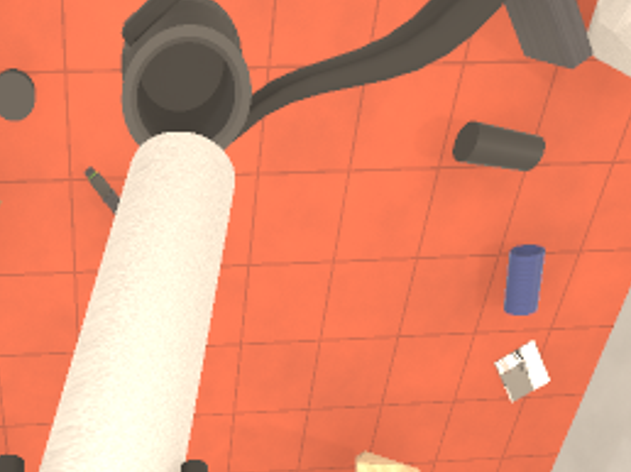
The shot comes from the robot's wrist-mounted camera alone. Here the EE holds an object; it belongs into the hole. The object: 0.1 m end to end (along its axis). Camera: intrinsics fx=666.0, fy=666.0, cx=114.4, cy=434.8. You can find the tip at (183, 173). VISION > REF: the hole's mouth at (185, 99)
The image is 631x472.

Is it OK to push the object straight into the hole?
No. Tilt the object's tail end 13° right and 18° closer to the camera, pivoting on its tip. Shift the object 3 mm right and 8 mm closer to the camera. Then slide it straight in.
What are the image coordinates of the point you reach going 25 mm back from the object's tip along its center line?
(164, 253)
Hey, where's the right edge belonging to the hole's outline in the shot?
(235, 90)
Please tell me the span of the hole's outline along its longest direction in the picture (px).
109
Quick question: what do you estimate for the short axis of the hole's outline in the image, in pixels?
98
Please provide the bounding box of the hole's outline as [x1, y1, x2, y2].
[136, 43, 235, 150]
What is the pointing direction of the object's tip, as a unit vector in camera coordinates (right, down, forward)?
[0.21, -0.85, 0.48]
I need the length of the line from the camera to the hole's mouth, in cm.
18.6 cm
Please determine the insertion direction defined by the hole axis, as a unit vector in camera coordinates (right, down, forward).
[0.04, -0.65, 0.76]
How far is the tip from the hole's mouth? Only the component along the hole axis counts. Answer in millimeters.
Hard to tell when looking along the axis: roughly 22 to 42 mm. A side view would help.
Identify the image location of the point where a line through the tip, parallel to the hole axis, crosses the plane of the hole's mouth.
(179, 135)
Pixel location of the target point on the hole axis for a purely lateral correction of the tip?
(190, 133)
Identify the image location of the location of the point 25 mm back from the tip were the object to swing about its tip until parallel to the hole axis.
(187, 218)
